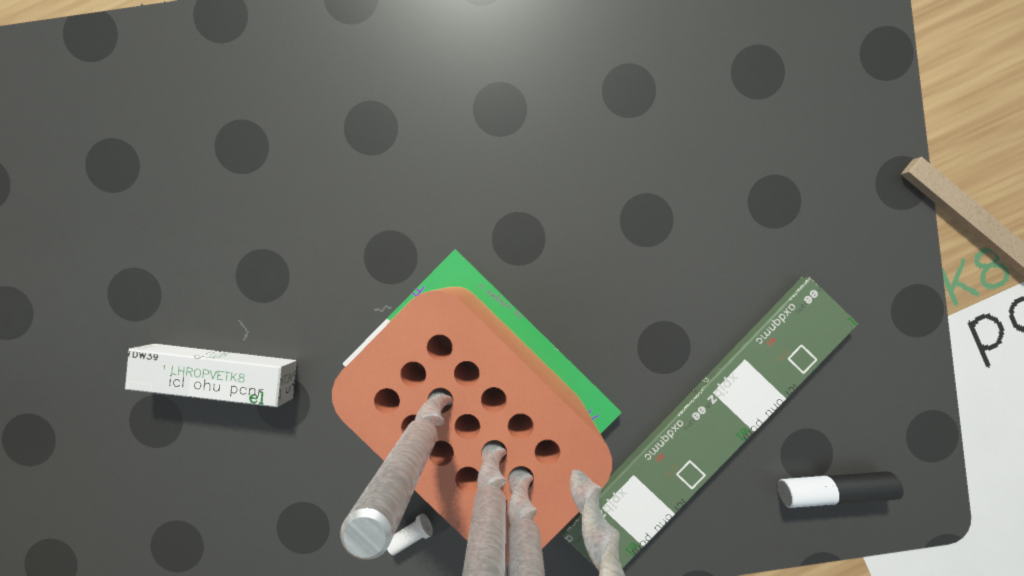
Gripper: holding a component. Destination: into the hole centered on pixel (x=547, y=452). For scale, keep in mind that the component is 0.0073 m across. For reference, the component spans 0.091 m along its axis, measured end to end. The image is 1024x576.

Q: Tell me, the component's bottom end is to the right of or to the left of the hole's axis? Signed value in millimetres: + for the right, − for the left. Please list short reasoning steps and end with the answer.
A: Leading end at [582, 480], hole at [547, 452]
Gap along the axis ≈ 18.1 mm
Pushed straight in, it lands at [572, 452]
Its miss has a component of 24.3 px to the right
Scale that way ≈ 3.41 px/mm
Offset = 24.3 / 3.41 = 7.1 mm
So: 7.1

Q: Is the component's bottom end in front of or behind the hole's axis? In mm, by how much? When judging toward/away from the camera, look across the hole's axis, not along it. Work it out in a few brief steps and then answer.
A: Leading end at [582, 480], hole at [547, 452]
Gap along the axis ≈ 18.1 mm
Pushed straight in, it lands at [572, 452]
Its miss has a component of 6.9 px away from the viewer
Scale that way ≈ 3.37 px/mm
Offset = 6.9 / 3.37 = 2.0 mm
So: Behind, 2.0 mm
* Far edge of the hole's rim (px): [550, 464]
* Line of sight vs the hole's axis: 22 deg
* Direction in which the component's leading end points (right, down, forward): [0.00, -0.04, 1.00]
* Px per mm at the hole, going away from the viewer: 3.4
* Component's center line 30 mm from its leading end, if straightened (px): [609, 554]
